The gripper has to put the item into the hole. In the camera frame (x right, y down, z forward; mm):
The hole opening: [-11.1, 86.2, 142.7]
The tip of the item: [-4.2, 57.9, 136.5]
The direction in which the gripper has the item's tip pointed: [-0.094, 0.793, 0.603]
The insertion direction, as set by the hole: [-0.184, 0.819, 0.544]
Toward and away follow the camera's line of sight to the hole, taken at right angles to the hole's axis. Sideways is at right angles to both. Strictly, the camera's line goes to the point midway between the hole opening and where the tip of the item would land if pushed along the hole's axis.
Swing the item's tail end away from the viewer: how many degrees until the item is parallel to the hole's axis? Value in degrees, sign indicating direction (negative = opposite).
5
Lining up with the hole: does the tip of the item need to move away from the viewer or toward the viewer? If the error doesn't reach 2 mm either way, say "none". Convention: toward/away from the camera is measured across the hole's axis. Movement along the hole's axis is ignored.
toward
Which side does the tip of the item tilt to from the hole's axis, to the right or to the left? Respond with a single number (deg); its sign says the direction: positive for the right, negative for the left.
4
